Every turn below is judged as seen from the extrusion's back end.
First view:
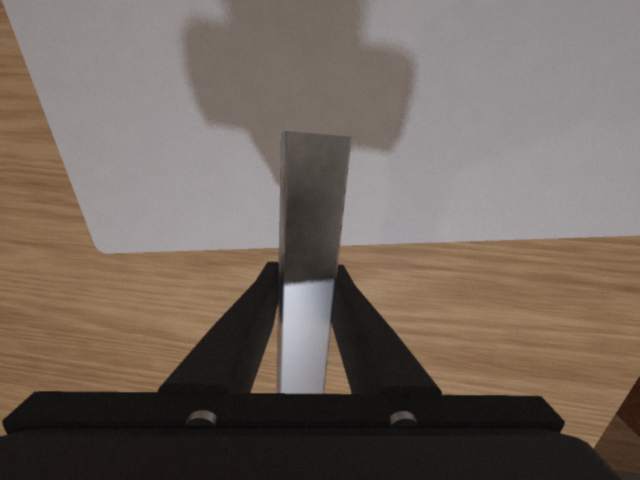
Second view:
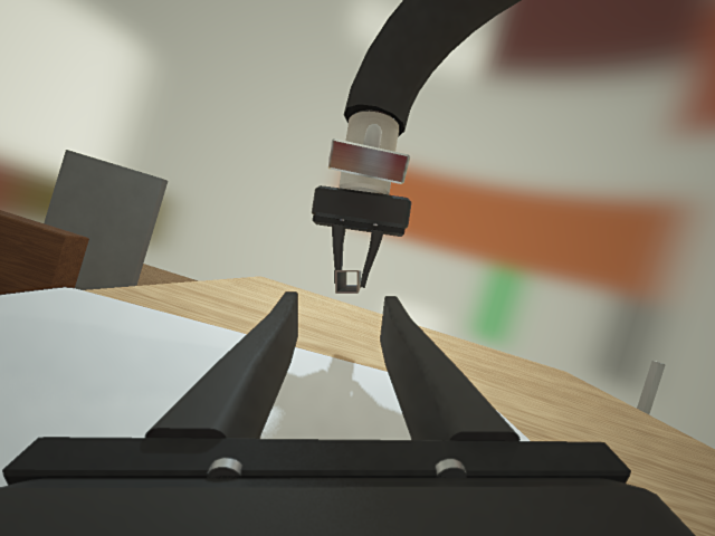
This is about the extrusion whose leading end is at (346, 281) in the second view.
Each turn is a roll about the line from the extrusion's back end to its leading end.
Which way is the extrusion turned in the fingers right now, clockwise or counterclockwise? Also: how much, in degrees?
clockwise, 9°
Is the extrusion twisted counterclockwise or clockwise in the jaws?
clockwise
